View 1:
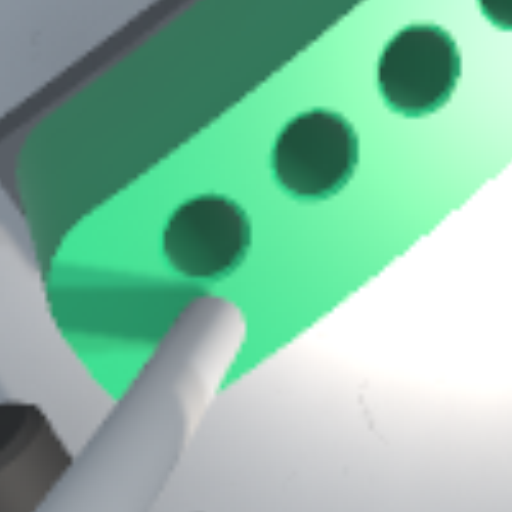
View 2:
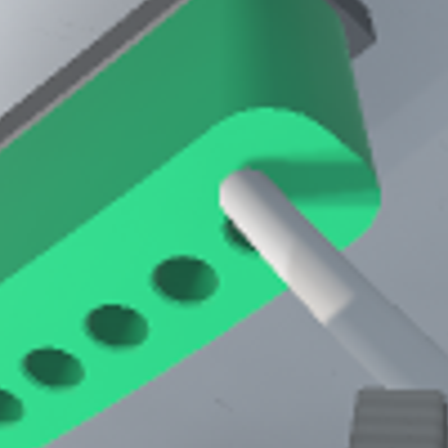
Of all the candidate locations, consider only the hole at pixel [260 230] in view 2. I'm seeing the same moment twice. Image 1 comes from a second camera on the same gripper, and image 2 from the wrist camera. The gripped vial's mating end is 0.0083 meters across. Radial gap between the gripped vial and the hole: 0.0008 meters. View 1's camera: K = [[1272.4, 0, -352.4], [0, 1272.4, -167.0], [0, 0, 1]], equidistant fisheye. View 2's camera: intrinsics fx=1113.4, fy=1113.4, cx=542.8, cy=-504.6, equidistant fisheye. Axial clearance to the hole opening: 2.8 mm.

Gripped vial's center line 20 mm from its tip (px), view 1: [173, 389]
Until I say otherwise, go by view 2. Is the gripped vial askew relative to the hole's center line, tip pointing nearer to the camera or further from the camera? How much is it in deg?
Further, 2°
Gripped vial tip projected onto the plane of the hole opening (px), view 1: [207, 317]
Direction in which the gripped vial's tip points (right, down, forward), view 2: [-0.62, 0.01, 0.78]
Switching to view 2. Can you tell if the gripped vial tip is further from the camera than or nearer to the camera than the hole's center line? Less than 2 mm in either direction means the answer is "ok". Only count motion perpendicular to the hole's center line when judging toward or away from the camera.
Nearer
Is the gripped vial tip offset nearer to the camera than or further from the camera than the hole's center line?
Nearer
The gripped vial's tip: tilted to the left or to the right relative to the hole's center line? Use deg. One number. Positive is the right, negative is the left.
-24
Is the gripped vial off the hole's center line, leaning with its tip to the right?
No
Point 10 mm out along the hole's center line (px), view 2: [263, 269]
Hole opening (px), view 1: [205, 239]
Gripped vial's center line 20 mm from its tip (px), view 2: [307, 261]
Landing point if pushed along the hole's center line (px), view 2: [242, 179]
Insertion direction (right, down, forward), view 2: [-0.26, 0.01, 0.97]
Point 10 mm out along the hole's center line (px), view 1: [223, 266]
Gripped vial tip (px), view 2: [242, 190]
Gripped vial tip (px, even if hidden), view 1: [212, 326]
